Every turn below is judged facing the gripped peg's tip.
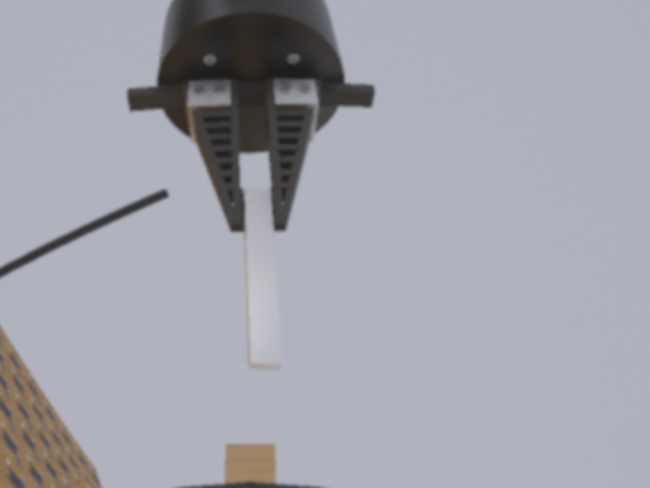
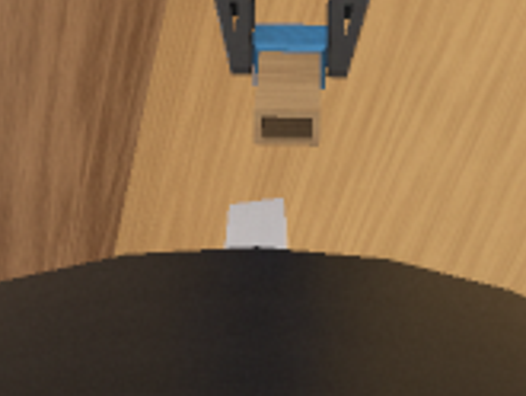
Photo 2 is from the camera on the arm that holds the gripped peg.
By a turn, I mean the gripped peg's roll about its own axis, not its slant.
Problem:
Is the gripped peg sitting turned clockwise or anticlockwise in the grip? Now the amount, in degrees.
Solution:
Clockwise, 9.1°
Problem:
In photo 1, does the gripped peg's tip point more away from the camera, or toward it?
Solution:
Toward
